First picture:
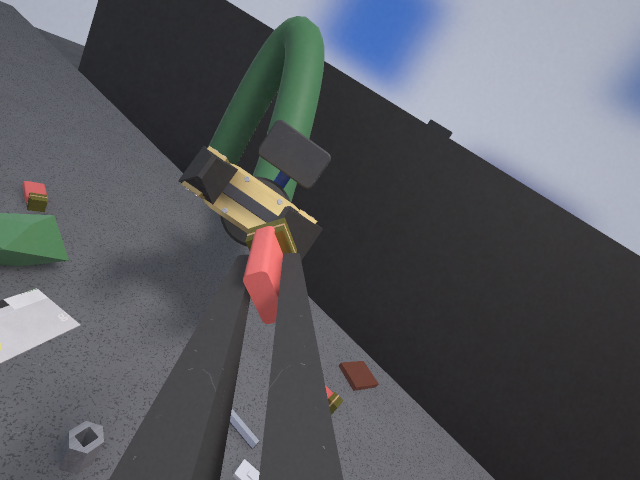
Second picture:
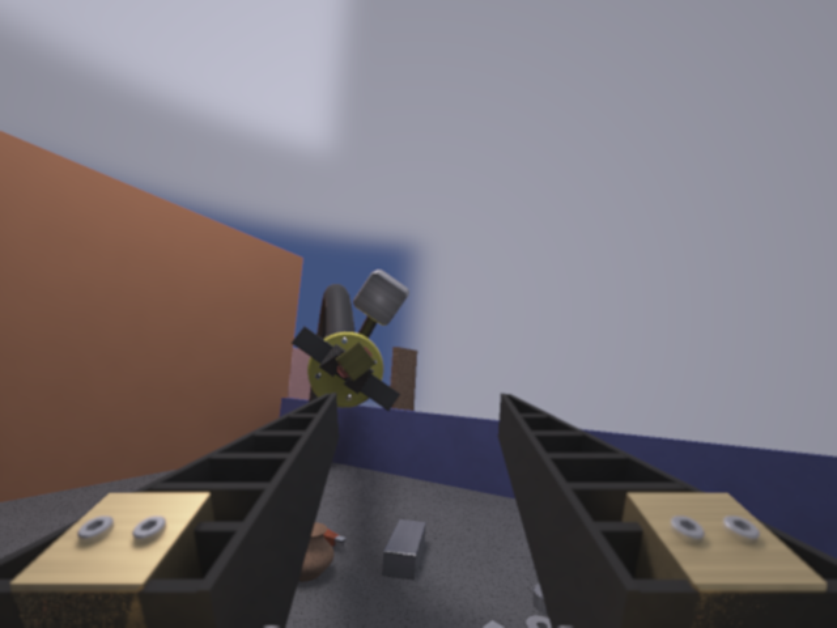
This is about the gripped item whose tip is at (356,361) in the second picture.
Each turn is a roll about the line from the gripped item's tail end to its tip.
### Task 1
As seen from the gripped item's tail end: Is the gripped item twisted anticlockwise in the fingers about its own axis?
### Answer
yes
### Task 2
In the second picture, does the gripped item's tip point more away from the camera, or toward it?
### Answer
toward
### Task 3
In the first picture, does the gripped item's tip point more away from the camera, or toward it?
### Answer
away
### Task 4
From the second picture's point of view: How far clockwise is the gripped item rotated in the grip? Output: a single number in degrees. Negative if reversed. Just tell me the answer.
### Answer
16.3
